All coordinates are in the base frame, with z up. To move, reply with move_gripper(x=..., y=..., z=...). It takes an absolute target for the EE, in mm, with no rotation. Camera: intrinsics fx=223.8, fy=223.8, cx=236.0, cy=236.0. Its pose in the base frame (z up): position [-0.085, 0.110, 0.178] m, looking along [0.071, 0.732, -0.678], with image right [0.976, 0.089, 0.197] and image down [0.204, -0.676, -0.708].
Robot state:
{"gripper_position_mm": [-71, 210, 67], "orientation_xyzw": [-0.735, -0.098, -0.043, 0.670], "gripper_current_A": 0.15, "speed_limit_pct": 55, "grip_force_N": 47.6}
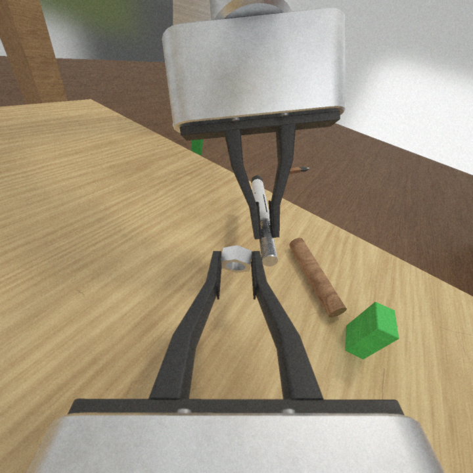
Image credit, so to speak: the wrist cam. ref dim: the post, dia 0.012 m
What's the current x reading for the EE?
-71 mm
